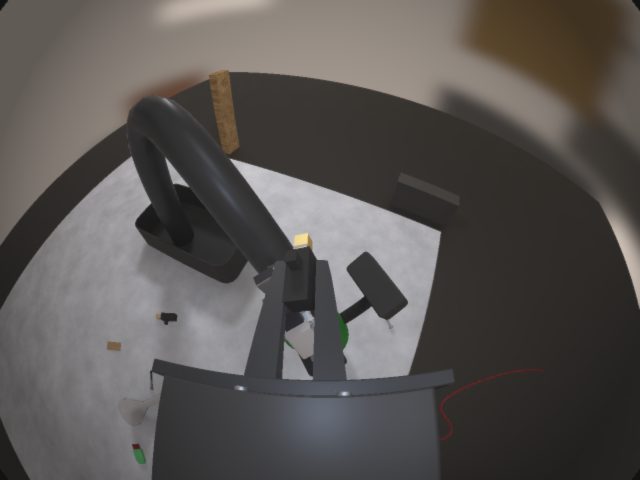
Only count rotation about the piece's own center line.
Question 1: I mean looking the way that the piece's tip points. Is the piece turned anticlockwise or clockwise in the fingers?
anticlockwise
